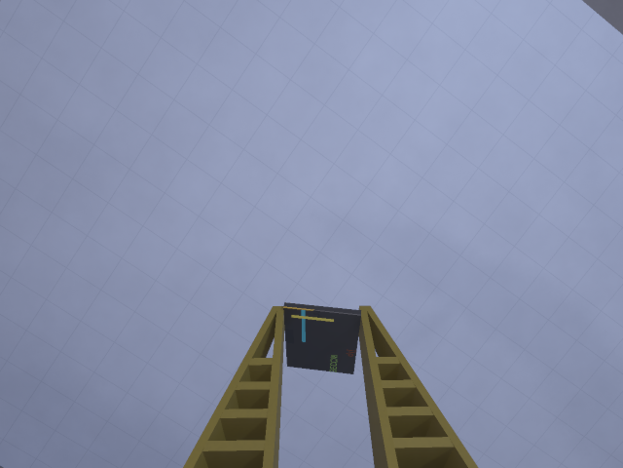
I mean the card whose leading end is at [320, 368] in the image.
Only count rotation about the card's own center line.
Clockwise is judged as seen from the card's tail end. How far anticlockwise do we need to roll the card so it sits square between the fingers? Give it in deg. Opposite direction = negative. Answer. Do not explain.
9
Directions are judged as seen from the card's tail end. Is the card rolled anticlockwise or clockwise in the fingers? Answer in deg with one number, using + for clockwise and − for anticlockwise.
9
